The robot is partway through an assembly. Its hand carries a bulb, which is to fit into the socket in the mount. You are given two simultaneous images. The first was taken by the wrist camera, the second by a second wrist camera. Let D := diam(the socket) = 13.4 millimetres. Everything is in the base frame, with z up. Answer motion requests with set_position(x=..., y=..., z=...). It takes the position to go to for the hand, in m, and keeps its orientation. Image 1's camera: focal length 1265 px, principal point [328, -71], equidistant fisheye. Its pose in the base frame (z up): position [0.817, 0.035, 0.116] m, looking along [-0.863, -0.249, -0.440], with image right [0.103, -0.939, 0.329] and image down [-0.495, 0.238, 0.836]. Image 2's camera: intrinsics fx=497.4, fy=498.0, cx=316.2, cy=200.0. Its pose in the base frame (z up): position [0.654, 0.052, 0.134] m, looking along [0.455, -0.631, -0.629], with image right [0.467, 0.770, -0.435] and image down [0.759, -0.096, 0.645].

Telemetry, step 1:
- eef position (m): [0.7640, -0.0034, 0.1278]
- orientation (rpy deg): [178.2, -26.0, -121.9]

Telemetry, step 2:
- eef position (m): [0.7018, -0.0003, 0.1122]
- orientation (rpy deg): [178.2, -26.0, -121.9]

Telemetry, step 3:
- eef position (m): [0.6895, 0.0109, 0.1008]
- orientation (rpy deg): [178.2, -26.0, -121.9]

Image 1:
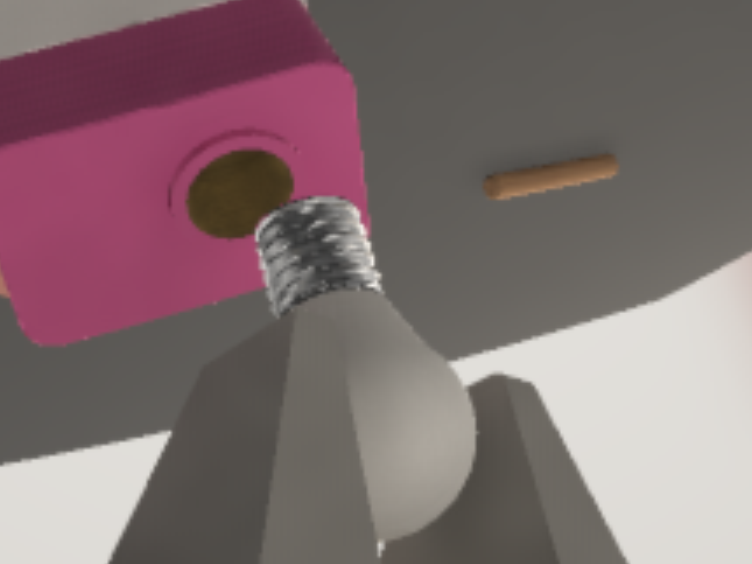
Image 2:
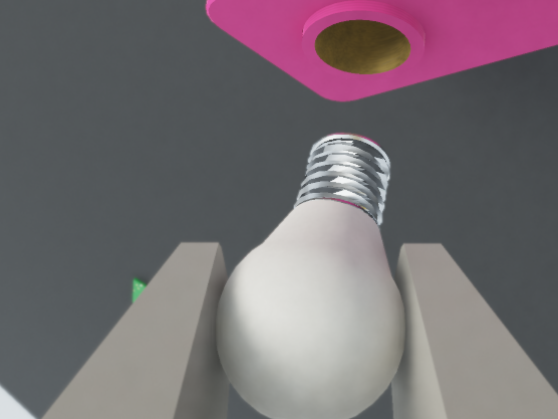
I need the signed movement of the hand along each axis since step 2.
[-0.0123, 0.0112, -0.0114]
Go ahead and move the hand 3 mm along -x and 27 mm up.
set_position(x=0.6865, y=0.0109, z=0.1278)
